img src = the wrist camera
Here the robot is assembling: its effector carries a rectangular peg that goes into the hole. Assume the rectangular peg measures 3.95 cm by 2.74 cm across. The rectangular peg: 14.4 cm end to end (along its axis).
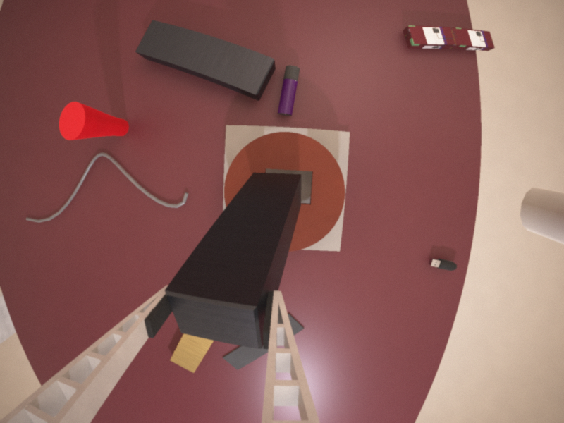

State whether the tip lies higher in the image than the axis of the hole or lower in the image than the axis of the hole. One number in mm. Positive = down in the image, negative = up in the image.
0.0
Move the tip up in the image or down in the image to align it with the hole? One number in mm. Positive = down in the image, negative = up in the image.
0.0
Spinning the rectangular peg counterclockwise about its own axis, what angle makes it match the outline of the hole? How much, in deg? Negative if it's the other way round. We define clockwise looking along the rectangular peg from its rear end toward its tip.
-3
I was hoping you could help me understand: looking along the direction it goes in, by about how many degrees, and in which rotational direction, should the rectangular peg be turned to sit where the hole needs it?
3° clockwise
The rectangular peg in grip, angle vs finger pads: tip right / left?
right
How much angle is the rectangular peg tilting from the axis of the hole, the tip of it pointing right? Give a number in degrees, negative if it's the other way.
+9
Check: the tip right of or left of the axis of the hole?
left
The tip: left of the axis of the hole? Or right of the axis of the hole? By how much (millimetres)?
left, 8.8 mm
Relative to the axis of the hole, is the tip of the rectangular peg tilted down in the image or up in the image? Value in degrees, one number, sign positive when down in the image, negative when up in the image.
-17
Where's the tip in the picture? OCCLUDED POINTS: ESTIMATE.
[277, 188]
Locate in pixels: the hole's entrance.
[288, 186]
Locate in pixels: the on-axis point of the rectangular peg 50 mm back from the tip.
[263, 216]
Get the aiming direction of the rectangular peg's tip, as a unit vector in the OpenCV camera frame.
[0.17, -0.45, 0.87]
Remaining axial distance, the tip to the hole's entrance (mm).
Unclear from nearly end-on: probably 7 to 32 mm. A look from the side would settle it.
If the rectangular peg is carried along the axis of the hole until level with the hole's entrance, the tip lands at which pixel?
[278, 186]
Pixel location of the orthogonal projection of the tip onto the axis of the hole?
[288, 188]
